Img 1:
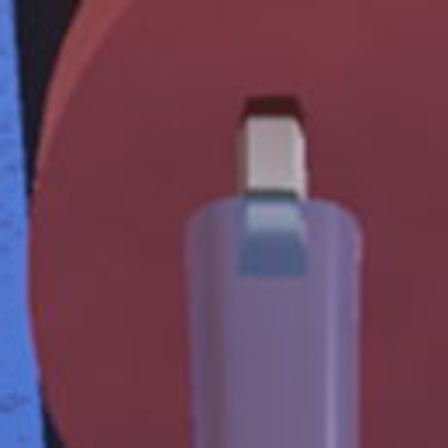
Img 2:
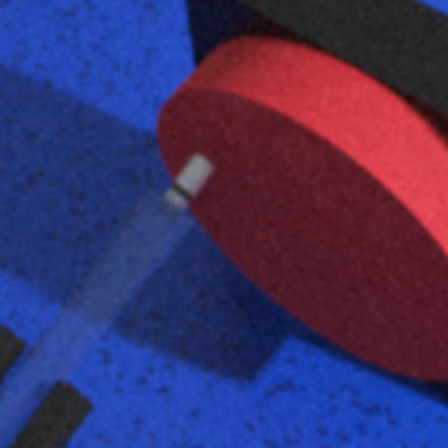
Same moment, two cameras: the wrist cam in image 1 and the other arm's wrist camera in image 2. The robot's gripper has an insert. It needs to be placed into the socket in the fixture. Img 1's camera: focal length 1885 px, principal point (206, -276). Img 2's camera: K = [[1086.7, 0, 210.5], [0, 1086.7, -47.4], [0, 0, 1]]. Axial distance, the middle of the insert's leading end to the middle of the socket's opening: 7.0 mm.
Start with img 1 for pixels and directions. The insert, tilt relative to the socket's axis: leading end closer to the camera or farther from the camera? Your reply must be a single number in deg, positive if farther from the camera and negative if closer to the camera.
-17
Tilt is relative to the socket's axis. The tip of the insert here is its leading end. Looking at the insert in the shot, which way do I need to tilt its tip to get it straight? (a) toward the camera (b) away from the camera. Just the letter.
b
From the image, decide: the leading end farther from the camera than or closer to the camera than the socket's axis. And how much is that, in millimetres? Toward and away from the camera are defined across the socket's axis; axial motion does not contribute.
2.0 mm closer
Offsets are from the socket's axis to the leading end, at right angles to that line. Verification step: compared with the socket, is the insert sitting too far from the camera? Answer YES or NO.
NO
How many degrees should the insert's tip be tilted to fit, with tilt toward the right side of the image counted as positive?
-3°
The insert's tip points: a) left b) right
b
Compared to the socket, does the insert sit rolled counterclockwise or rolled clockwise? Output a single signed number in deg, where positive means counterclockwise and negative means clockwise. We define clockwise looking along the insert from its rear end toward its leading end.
-3
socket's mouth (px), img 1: (272, 110)
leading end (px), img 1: (270, 127)
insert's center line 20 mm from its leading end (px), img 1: (273, 312)
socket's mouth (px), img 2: (224, 144)
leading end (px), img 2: (204, 159)
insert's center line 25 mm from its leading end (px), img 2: (137, 247)
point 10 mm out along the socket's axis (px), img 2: (198, 174)
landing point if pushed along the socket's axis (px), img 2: (222, 139)
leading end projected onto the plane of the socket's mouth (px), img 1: (267, 90)
